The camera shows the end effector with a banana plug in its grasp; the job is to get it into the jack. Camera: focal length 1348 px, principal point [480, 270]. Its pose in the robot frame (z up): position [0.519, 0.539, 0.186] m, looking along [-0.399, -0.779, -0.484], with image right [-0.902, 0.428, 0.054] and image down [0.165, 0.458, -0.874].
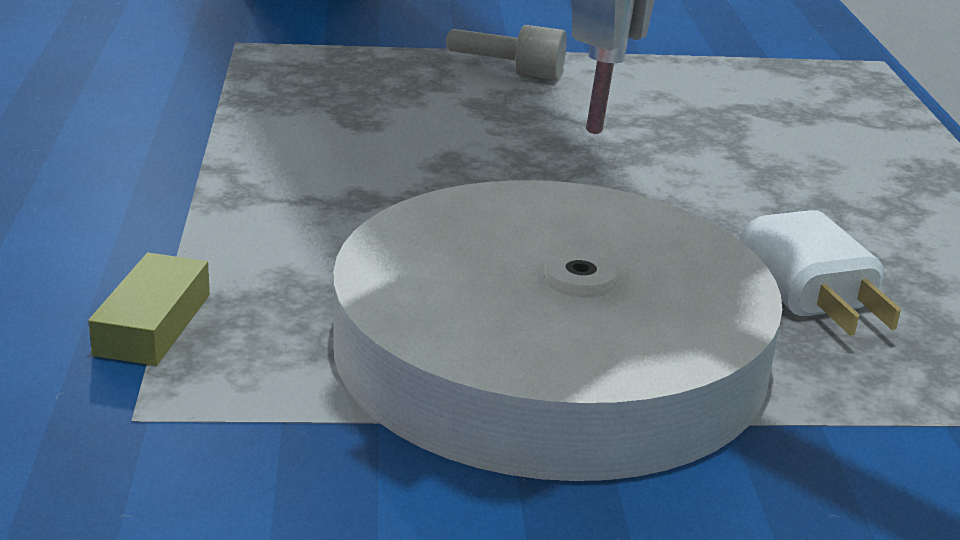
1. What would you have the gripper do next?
Swing the banana plug's top 4 degrees left and 6 degrees to the near side, pivoting on its bottom. Shift the banana plug 0.9 mm to the far side. Then slide it straight in.
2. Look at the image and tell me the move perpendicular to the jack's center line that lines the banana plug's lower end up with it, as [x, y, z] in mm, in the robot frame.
[-0.8, -0.6, 0.0]
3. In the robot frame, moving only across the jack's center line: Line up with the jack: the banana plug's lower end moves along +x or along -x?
-x
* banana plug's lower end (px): [593, 132]
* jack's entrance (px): [581, 267]
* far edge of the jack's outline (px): [581, 263]
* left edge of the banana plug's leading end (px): [587, 131]
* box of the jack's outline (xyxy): [572, 263, 590, 272]
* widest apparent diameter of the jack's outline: 18 px
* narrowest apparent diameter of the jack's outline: 8 px
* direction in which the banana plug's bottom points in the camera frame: [-0.12, 0.91, 0.40]
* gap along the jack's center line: 37.1 mm
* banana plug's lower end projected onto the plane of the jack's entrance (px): [579, 269]
